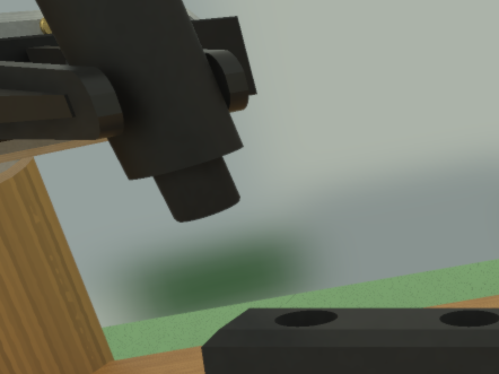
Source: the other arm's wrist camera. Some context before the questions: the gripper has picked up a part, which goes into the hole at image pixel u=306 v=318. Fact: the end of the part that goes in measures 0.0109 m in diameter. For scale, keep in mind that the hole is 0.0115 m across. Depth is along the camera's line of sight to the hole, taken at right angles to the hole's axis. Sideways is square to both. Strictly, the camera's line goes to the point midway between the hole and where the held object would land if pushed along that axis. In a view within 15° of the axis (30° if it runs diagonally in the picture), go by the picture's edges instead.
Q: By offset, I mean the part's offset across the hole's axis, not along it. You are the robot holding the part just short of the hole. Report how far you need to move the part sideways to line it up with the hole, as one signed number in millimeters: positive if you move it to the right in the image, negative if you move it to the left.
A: +14.0 mm
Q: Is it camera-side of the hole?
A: Yes.
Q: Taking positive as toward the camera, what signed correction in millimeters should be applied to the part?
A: -3.8 mm
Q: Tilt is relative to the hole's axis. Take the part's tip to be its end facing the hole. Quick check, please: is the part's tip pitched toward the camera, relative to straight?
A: No
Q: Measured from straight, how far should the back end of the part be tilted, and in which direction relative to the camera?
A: 6°, away from the camera
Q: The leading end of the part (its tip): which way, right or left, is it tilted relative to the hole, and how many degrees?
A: Right, 17°
